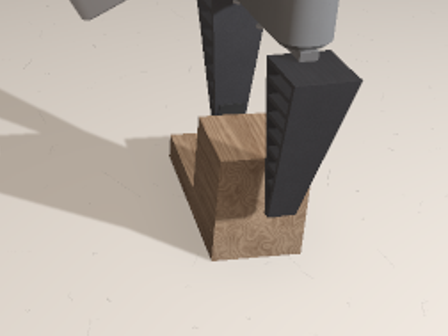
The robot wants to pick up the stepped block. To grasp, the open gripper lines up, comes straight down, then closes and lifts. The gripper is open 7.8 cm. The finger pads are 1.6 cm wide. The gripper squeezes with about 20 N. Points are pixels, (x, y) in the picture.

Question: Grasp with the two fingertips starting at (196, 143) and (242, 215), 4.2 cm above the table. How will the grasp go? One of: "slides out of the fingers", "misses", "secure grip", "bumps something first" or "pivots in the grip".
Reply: secure grip
